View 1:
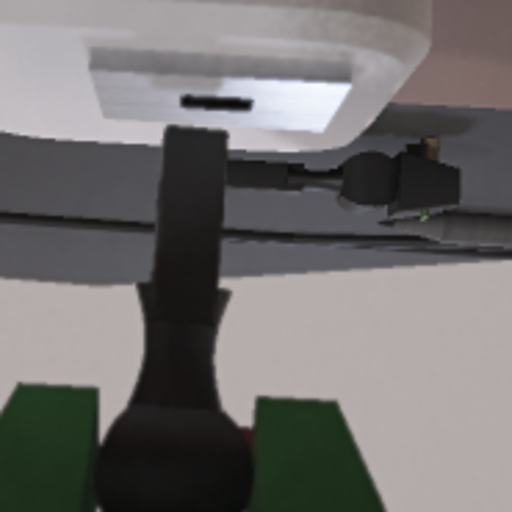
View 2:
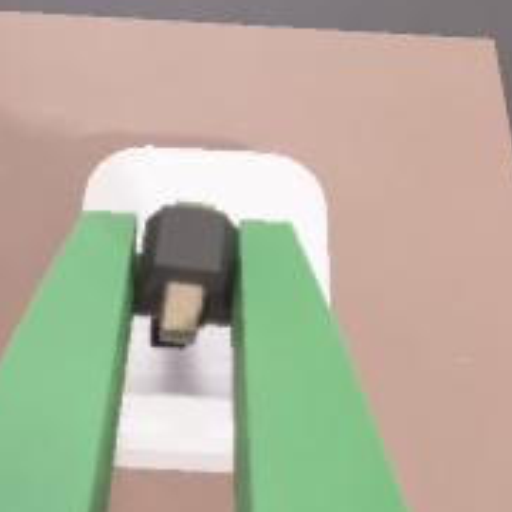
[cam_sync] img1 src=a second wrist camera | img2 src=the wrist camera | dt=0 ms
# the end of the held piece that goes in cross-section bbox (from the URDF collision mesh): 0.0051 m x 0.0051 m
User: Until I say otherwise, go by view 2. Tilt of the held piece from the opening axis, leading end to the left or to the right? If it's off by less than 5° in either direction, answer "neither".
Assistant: neither
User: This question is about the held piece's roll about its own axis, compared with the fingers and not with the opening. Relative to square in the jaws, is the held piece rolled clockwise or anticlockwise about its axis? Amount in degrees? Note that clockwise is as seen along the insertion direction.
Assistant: 4° clockwise
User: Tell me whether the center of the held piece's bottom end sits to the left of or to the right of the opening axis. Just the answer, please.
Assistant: right
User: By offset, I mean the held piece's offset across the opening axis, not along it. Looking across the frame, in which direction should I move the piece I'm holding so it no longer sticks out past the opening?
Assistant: To the left.
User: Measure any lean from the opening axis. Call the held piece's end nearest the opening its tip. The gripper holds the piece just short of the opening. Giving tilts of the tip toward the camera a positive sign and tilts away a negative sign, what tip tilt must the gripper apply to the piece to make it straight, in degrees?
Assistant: +8°
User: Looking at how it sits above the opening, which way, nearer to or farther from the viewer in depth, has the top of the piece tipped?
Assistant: Toward the viewer
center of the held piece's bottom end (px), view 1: [194, 136]
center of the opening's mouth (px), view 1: [216, 103]
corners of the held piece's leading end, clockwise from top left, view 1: [165, 123], [230, 129], [223, 148], [161, 143]
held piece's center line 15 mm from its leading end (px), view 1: [181, 321]
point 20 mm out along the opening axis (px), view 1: [203, 352]
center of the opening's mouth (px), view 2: [169, 329]
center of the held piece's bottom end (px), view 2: [180, 326]
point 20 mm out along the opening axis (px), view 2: [170, 276]
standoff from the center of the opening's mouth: 0.3 cm
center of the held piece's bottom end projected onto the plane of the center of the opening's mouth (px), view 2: [180, 333]
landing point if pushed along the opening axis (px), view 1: [196, 101]
